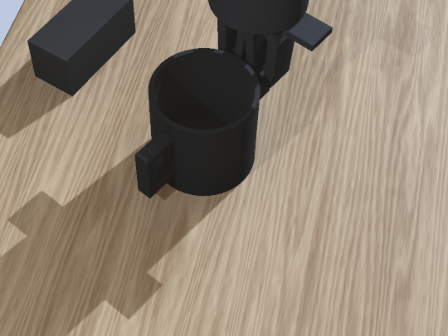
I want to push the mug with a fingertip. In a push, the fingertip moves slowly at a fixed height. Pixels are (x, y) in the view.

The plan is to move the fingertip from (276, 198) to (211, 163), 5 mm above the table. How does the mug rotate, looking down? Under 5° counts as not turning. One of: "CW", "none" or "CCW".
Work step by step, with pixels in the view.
In the view, it goes mostly left.
The center of mass is at (198, 132). Projected to the push's height, it's at (198, 153).
The push's line passes through the center of mass.
Pushing left, through the center of mass, slides it with almost no turn.
Answer: none
